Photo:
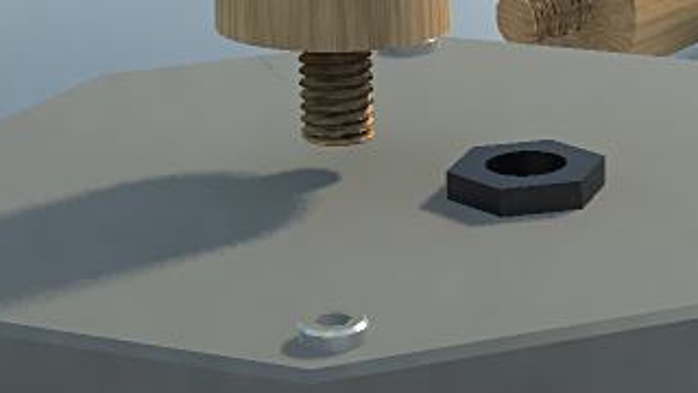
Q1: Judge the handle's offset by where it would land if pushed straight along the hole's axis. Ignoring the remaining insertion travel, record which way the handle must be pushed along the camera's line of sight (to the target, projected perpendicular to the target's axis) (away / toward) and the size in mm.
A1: Toward, 10.6 mm
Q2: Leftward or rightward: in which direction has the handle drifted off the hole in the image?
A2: Leftward
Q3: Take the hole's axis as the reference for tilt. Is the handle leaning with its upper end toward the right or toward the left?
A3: Its upper end is leaning toward the right.
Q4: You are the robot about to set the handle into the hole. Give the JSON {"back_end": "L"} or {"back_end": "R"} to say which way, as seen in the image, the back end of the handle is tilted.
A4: {"back_end": "R"}
